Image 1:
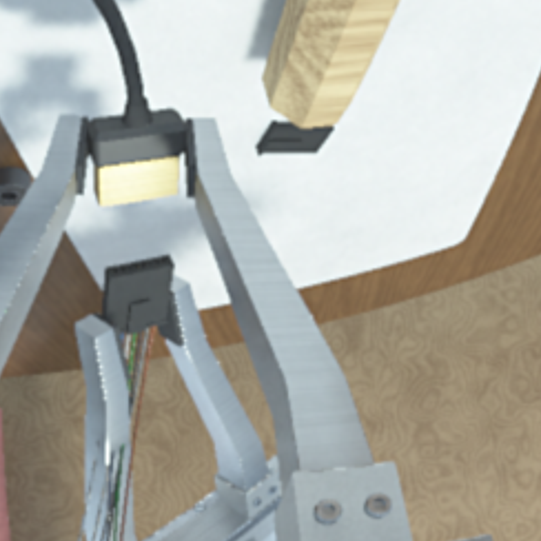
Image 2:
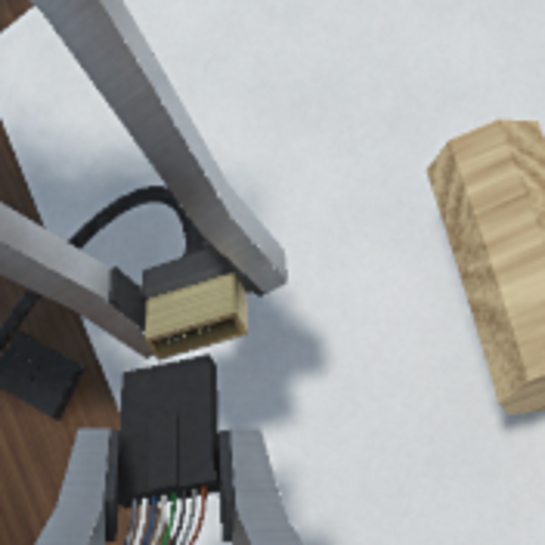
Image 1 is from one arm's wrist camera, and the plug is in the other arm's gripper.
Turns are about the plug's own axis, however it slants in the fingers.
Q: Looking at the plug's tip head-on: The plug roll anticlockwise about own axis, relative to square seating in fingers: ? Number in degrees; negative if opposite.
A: -21
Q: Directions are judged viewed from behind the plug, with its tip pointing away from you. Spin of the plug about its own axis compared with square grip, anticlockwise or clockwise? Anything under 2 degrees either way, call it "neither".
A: Anticlockwise
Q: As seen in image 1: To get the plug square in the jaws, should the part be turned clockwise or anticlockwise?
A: Anticlockwise
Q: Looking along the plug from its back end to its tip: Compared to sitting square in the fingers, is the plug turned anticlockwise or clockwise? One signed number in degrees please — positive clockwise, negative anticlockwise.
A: -21
